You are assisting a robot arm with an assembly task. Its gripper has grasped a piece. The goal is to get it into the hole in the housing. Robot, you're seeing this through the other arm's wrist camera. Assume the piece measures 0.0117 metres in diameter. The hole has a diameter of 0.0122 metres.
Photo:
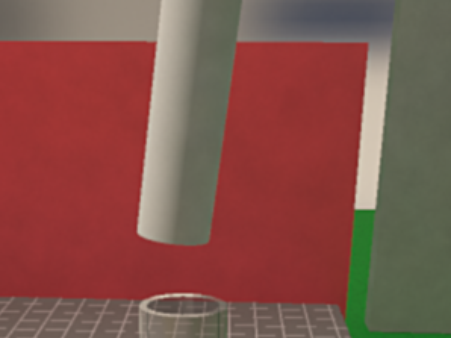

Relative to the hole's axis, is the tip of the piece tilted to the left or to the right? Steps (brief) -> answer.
Tip at (173,236)
30 mm back along its center line: (197,37)
If it were straight, that would be at (172,36)
The difference has a component of 24.8 px to the right
At about 6.71 px/mm, that's 24.8 / 6.71 = 3.7 mm
Its rear end leans asin(3.7 / 30) = 7° that way, so its tip points to the left
Answer: left
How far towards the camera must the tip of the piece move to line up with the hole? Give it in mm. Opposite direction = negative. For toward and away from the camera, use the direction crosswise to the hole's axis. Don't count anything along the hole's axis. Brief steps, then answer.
Tip at (173,236), hole at (183,304)
Gap along the axis ≈ 11.7 mm
Pushed straight in, it lands at (173,306)
Its miss has a component of 1.2 px nearer to the camera
Scale that way ≈ 1.56 px/mm
Offset = 1.2 / 1.56 = 0.8 mm
Answer: -0.8
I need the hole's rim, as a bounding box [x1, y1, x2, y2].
[146, 295, 219, 314]
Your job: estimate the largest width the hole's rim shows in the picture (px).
73 px
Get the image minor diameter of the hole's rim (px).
19 px
